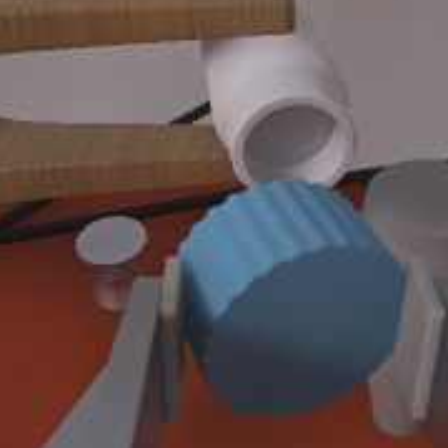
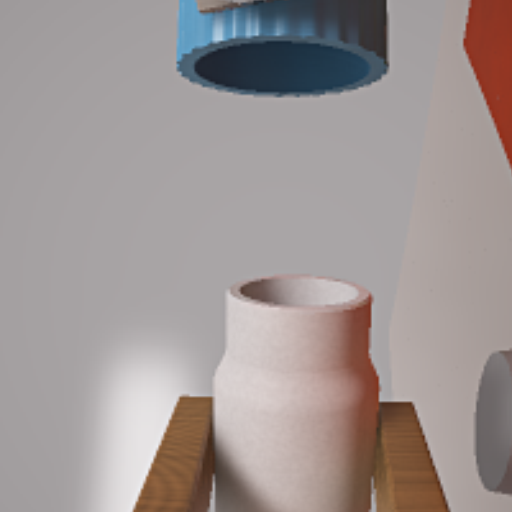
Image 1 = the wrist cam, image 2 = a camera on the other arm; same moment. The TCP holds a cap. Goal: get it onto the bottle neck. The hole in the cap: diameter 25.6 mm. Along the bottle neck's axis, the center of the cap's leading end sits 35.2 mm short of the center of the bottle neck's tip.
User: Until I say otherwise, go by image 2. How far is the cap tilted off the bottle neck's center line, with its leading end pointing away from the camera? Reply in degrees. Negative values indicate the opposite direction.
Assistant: -13

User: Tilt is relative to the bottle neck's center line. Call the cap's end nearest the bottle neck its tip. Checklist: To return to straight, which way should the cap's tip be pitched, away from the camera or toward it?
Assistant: The tip should be pitched 13° away from the camera.

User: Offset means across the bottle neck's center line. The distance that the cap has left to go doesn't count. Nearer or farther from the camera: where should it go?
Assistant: farther

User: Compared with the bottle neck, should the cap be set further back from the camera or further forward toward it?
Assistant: Further back

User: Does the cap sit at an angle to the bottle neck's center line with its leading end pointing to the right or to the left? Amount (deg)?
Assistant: right, 1°
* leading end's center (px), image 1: (268, 268)
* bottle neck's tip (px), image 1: (294, 150)
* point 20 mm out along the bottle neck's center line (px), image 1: (315, 214)
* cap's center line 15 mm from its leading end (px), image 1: (309, 333)
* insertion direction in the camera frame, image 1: [-0.10, -0.51, 0.85]
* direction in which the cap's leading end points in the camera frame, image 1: [-0.33, -0.45, 0.83]
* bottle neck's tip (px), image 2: (299, 290)
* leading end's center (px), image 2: (282, 70)
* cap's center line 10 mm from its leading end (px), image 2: (282, 6)
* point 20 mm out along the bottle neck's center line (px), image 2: (302, 169)
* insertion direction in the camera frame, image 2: [-0.02, 0.97, 0.24]
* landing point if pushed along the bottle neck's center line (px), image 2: (277, 305)
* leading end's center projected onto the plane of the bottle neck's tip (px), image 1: (241, 142)

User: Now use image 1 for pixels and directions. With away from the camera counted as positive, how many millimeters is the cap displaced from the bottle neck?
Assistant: -4.8 mm
